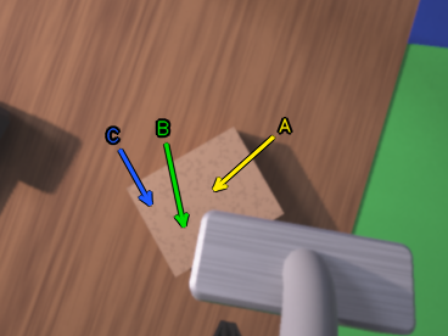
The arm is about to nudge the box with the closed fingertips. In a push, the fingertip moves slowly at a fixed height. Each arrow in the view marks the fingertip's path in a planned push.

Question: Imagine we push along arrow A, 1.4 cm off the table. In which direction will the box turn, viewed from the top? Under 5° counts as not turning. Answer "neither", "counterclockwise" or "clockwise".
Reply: neither
